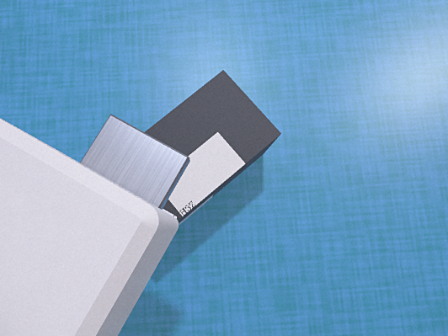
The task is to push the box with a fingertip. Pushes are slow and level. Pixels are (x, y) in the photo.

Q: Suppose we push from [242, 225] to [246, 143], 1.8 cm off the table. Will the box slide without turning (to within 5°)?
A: No
